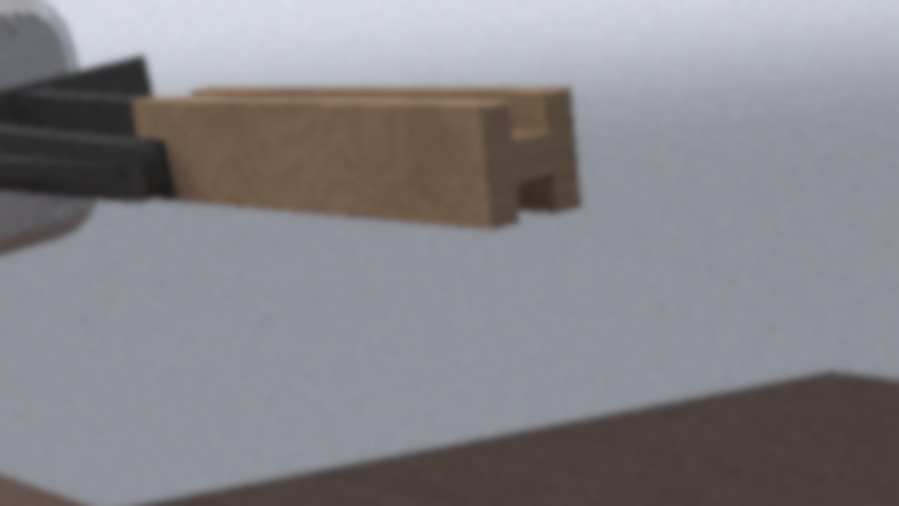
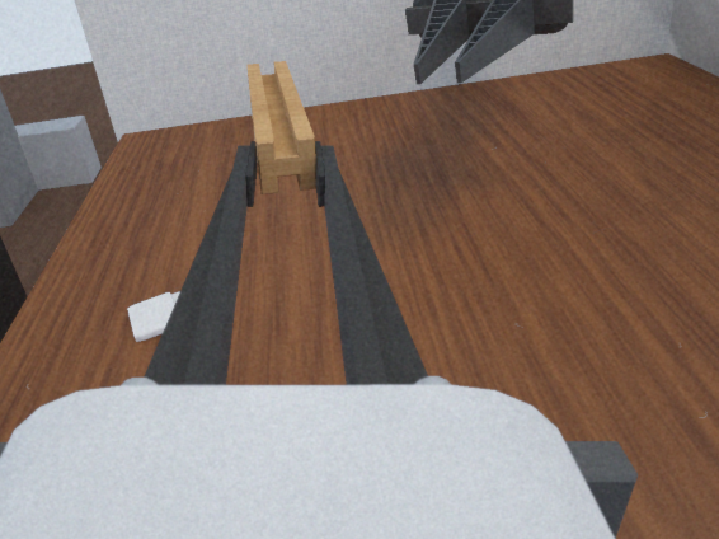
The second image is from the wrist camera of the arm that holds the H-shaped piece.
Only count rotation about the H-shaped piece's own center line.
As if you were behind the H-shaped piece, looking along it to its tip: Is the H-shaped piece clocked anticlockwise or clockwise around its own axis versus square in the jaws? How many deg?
Anticlockwise, 4 deg
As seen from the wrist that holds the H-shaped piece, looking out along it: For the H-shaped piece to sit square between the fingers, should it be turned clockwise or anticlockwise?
Clockwise
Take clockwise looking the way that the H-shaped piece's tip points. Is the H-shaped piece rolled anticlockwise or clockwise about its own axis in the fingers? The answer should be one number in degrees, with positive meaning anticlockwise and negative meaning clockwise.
4
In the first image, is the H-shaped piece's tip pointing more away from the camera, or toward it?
Toward
